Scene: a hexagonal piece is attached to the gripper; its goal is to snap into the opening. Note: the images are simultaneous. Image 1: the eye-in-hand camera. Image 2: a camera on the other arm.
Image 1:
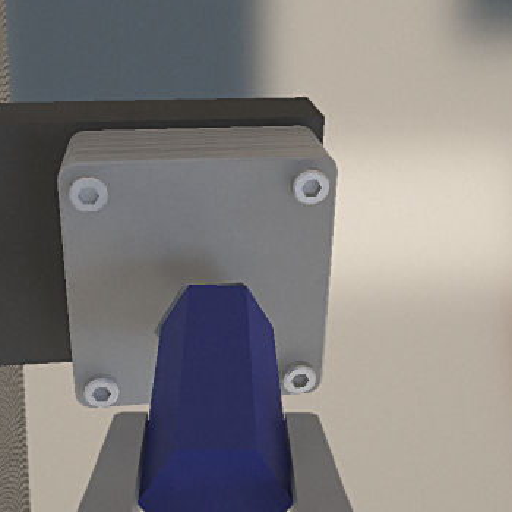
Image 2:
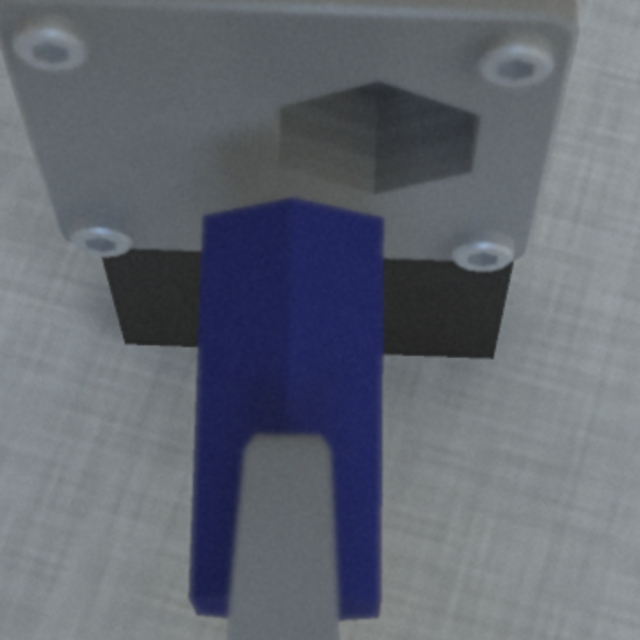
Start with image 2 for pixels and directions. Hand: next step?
Swing the hexagonal piece's tail end 6° closer to the camera, pivoting on its tip. Move the hexagonal piece 7.7 mm right. Then guide it straight in.
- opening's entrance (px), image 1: (212,328)
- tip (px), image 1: (217,326)
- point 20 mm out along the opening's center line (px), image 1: (223,397)
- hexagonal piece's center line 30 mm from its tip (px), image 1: (215,460)
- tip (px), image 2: (294,234)
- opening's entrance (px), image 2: (376,141)
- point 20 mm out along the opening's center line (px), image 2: (369,323)
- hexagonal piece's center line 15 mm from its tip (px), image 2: (291,381)
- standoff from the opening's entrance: 10.7 mm
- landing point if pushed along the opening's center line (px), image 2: (299,139)
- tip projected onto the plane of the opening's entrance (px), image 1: (211,294)

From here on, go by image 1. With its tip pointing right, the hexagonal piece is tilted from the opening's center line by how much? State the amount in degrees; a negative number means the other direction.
6

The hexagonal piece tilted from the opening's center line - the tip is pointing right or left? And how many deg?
right, 6°
